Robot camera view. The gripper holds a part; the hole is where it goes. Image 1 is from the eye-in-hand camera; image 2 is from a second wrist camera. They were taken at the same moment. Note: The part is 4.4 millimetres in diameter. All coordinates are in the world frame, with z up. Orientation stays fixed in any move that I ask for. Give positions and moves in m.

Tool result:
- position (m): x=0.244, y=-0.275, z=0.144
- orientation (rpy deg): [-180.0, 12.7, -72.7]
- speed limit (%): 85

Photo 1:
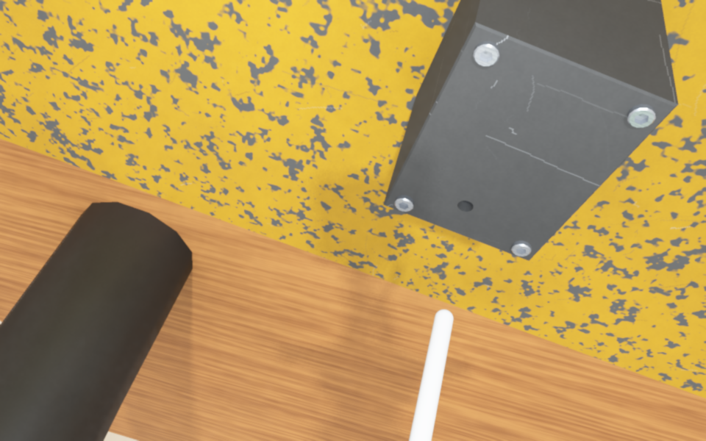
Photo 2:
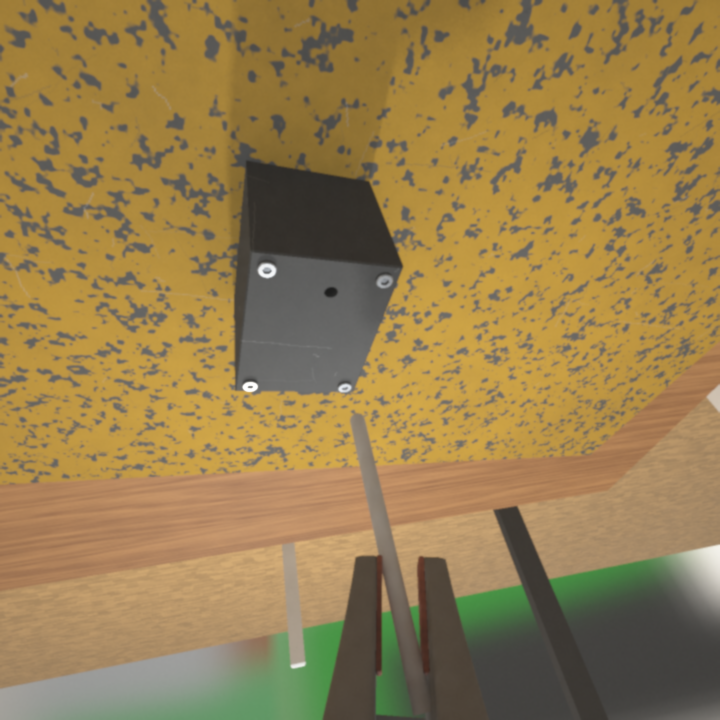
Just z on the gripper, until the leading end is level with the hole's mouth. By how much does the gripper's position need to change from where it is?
x=0.000, y=0.000, z=-0.044
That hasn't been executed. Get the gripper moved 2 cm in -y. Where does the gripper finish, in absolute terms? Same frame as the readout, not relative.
x=0.244, y=-0.295, z=0.144
